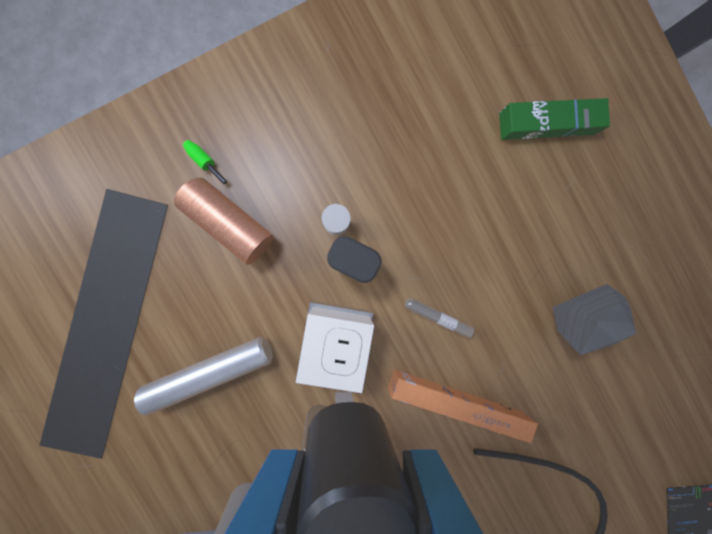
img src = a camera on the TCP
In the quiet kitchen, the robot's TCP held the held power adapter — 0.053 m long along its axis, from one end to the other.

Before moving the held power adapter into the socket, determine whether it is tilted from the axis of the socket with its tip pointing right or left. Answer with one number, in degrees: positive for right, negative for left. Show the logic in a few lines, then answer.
Tip at [343, 409]
30 mm back along its center line: [350, 466]
If it were straight, that would be at [344, 465]
The difference has a component of 5.5 px right
At about 3.51 px/mm, that's 5.5 / 3.51 = 1.6 mm
Its tail end leans asin(1.6 / 30) = 3° that way, so its tip points left
Final answer: -3
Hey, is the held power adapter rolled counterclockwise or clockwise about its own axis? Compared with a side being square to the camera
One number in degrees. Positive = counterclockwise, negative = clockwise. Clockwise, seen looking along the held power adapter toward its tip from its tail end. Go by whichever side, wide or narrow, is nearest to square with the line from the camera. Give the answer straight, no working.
-7
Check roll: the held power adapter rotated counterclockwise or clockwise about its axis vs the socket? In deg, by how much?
counterclockwise, 10°
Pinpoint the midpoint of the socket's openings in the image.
[341, 351]
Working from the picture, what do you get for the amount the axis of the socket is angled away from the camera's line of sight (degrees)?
18°
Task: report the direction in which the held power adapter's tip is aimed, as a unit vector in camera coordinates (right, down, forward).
[-0.10, -0.02, 0.99]
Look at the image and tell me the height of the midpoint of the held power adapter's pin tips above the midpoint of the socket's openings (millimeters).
67.1 mm
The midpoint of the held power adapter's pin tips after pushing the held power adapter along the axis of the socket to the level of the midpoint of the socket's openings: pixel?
[342, 353]
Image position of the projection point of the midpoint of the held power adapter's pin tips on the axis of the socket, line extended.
[342, 407]
